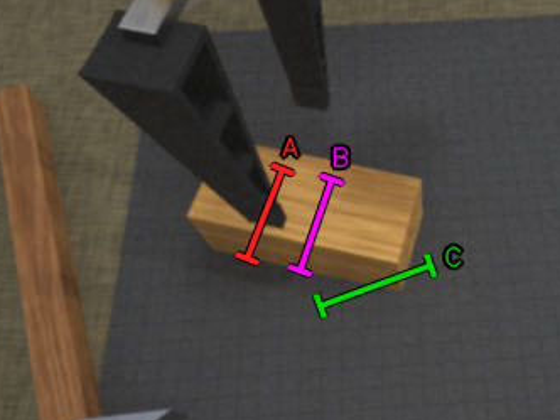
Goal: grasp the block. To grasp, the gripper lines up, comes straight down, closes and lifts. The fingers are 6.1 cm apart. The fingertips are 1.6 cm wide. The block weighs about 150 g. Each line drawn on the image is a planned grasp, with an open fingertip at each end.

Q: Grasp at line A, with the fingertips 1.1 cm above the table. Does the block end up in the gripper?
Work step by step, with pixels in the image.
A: Open fingertips: [247, 258] and [282, 169]
Way in: clear.
The fingers overlap it by 3.2 cm from their tips.
Width at the pads: 5.0 cm
Once gripped, the pads press on it head-on.
Weight: about 150 g
Center of mass: [312, 215], 3.1 cm horizontally from the middle of where it's gripped
The pads can hold that.
Answer: Yes.
